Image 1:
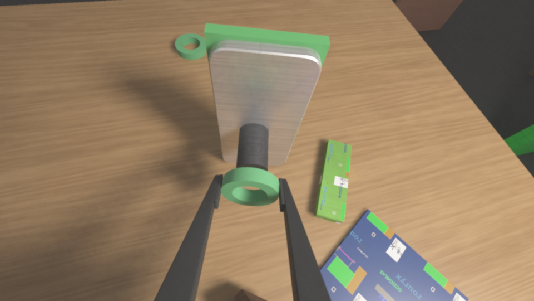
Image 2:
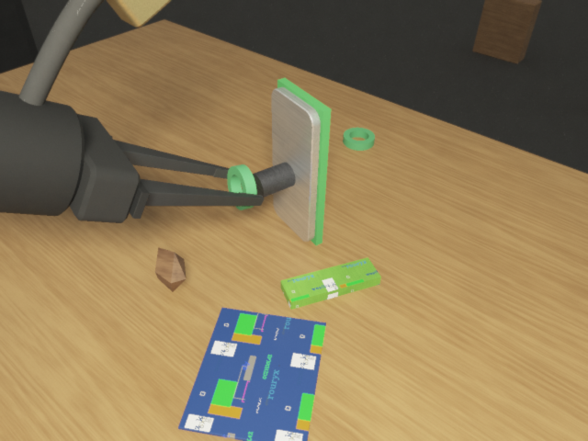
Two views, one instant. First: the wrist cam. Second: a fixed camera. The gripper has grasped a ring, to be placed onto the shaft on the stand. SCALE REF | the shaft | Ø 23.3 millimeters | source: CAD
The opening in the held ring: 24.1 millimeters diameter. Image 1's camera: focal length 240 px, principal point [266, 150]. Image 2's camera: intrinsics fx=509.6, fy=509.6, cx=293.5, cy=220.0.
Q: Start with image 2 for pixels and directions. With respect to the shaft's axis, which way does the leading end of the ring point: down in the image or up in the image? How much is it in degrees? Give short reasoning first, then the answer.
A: Leading end at [246, 186]
10 mm back along its center line: [236, 188]
If it were straight, that would be at [236, 190]
The difference has a component of 1.6 px up in the image
At about 1.16 px/mm, that's 1.6 / 1.16 = 1.4 mm
Its back end leans asin(1.4 / 10) = 8° that way, so its leading end points down in the image
So: 8° down
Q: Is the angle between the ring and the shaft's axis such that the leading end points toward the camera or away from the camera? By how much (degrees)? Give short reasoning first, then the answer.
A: If it were straight, the ring would be seen about 68° from end-on
It's seen about 66° from end-on
Its back end leans 68 - 66 = 2° toward the camera, so its leading end points away from the camera
So: 2° away
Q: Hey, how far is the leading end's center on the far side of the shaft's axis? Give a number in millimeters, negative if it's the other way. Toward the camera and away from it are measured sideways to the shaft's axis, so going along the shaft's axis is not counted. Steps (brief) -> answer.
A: Image 2: leading end at [246, 186], shaft at [256, 186]
Image 1: leading end at [251, 181], shaft at [251, 170]
Let g be the gap along the axis, d the offset away from image 2's camera, and s the offset downward in image 2
s ≈ -3.0 mm
In image 2 it looks 8.4 mm out along the axis: 0.92 g + 0.39 d = 8.4
In image 1 it looks 0.0 mm across the axis (right is positive): -0.78 d + 0.63 s = 0.0
Solving: g = 10.2 mm, d = -2.4 mm
So: -2.4
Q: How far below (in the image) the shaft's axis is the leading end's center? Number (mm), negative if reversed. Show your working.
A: Leading end at [246, 186], shaft at [256, 186]
Gap along the axis ≈ 10.2 mm
Pushed straight on, it lands at [256, 182]
Its miss has a component of 3.3 px up in the image
Scale that way ≈ 1.13 px/mm
Offset = 3.3 / 1.13 = 2.9 mm
So: -2.9
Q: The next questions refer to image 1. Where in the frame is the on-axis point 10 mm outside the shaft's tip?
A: [251, 183]
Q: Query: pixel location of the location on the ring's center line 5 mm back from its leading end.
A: [250, 188]
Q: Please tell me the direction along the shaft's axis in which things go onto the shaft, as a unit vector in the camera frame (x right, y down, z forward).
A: [0.02, -0.88, 0.47]
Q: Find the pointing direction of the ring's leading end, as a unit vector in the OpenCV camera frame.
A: [0.07, -0.81, 0.58]
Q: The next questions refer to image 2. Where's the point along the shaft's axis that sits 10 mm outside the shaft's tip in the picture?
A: [247, 189]
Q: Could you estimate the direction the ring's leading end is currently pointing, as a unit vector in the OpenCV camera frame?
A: [0.85, -0.22, 0.47]
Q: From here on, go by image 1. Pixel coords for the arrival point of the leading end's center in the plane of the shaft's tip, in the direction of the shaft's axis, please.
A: [252, 168]
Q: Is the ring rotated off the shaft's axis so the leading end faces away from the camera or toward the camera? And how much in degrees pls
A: 7° away
